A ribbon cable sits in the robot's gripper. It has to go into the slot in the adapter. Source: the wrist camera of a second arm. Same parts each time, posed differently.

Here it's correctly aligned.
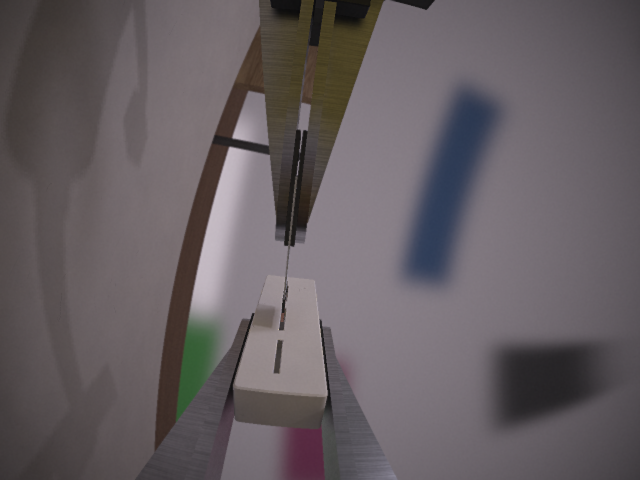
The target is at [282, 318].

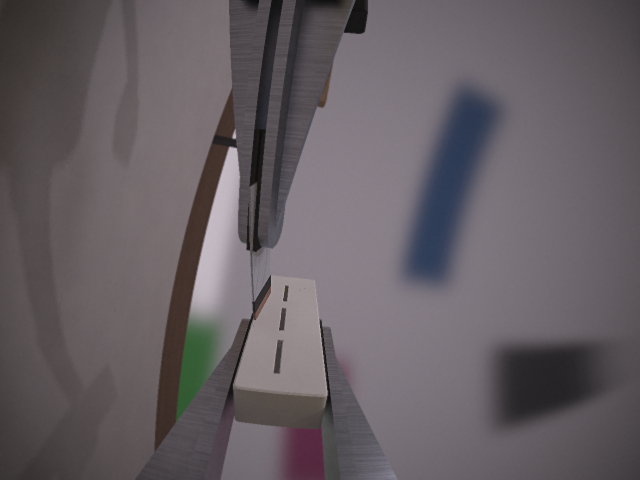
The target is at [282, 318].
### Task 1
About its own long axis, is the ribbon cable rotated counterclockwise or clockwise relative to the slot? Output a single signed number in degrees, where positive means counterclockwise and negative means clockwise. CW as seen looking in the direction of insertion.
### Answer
-13

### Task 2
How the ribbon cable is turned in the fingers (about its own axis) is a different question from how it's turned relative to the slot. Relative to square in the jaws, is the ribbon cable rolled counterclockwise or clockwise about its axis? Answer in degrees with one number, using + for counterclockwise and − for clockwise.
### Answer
0

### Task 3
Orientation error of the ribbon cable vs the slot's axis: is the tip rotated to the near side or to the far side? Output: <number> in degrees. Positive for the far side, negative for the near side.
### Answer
15

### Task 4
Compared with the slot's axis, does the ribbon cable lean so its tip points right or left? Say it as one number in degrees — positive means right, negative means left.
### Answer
4
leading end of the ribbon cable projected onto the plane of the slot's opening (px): [262, 312]
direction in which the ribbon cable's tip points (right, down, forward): [-0.07, 0.88, 0.48]

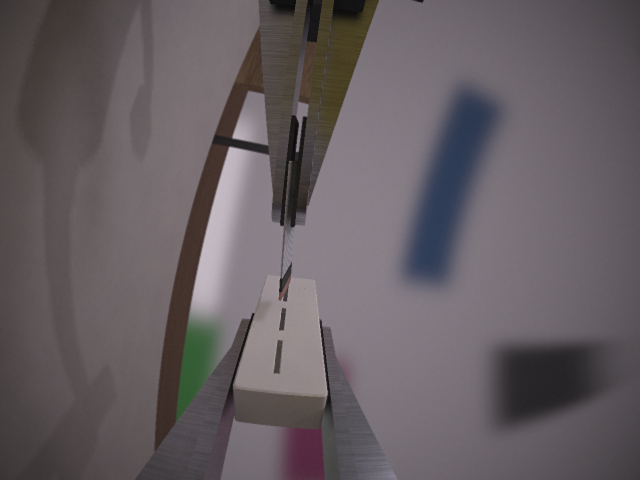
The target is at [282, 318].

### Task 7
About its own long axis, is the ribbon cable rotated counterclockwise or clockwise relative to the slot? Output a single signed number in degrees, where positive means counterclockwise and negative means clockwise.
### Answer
-9

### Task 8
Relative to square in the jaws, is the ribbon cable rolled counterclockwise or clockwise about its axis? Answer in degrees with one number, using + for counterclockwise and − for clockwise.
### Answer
-6

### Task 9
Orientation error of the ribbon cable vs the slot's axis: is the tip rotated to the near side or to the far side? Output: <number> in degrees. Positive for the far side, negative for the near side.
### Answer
4

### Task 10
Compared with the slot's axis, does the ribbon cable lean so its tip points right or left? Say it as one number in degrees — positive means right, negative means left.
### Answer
1
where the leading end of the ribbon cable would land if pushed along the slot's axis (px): [283, 309]
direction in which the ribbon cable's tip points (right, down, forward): [-0.10, 0.95, 0.30]

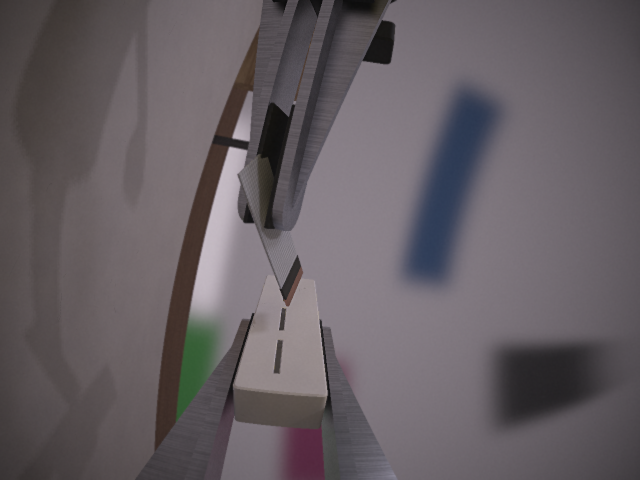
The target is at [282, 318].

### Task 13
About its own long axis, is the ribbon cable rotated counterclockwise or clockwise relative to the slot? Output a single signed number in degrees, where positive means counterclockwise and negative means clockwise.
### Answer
-19

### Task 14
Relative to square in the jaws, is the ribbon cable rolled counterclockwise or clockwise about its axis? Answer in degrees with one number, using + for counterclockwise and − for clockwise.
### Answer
5

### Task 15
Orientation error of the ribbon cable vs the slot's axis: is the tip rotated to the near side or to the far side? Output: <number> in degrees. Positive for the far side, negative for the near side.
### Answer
22

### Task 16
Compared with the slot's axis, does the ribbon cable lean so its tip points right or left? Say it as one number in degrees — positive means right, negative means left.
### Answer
19
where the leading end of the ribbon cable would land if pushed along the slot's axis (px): [292, 319]
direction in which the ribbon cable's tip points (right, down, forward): [0.21, 0.80, 0.57]

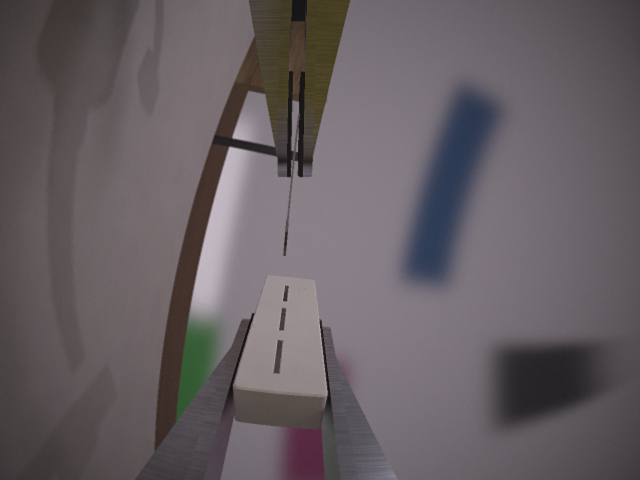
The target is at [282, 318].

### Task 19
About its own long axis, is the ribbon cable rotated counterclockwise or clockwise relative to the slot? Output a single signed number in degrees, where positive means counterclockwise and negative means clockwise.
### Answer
2

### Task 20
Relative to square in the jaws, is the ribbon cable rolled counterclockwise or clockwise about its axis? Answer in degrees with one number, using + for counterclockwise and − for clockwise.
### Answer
-1

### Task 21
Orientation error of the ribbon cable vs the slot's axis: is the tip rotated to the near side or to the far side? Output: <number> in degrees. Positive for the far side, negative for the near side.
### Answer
6

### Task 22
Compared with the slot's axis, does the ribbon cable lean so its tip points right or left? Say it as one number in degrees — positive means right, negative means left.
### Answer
0
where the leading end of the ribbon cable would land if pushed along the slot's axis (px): [279, 305]
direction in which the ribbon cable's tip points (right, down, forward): [-0.12, 0.94, 0.32]

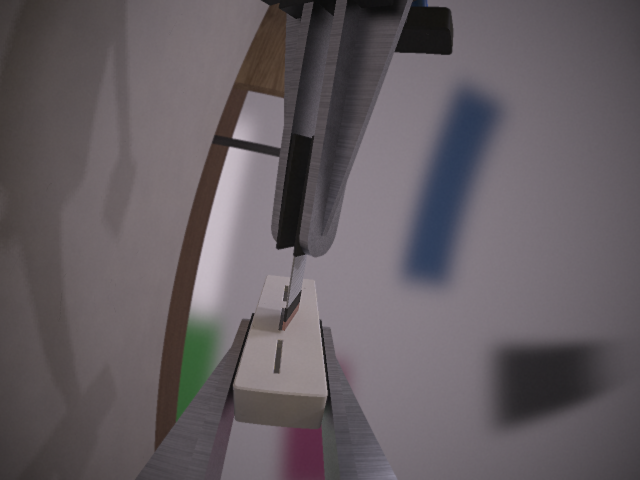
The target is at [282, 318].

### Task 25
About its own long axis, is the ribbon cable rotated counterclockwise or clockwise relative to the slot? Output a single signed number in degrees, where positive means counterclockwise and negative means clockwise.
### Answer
-15

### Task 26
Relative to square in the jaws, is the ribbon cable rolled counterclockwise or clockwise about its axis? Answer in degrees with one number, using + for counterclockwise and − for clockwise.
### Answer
23

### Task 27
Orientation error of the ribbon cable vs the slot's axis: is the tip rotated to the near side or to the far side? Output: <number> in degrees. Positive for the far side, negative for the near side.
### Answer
2

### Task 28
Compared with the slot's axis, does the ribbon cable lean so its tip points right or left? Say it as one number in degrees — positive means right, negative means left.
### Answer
-3
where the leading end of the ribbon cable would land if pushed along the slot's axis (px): [290, 322]
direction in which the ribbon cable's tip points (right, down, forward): [-0.16, 0.95, 0.25]

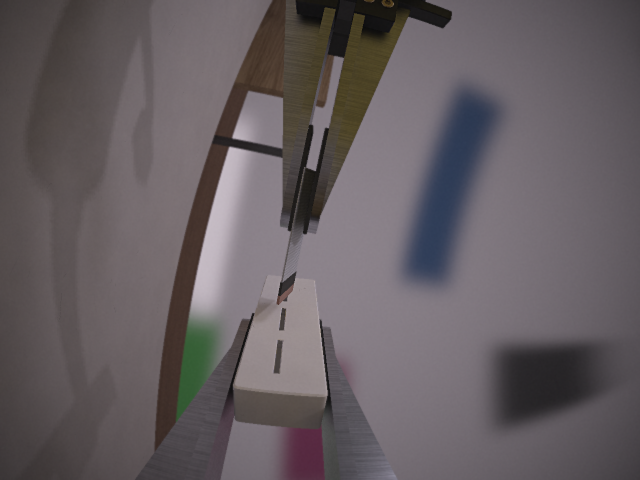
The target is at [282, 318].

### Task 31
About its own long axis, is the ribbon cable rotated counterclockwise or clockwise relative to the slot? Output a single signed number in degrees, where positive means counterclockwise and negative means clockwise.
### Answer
-16

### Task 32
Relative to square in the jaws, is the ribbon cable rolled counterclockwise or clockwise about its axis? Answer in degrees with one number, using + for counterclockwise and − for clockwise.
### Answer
-13

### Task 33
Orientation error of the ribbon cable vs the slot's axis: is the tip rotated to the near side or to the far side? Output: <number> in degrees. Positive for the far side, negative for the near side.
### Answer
-2

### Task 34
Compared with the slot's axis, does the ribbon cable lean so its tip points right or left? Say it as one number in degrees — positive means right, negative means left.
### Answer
-5
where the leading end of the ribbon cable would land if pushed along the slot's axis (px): [283, 311]
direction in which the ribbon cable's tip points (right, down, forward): [-0.20, 0.96, 0.18]
